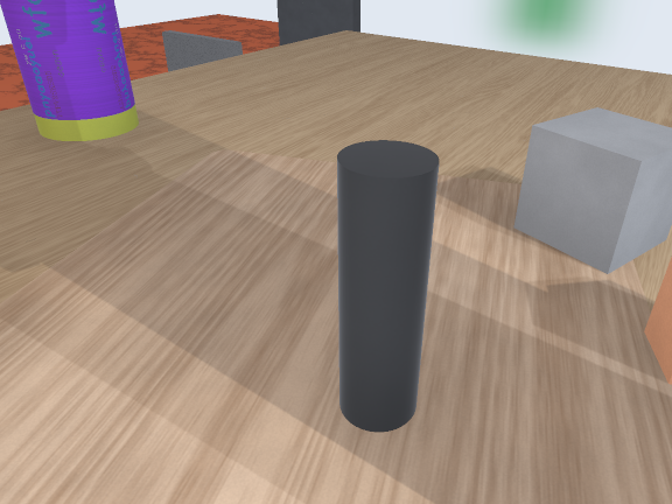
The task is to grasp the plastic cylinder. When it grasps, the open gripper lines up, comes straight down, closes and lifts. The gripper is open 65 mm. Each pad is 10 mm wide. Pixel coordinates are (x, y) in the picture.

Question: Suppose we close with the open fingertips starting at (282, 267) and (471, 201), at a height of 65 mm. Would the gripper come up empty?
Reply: No
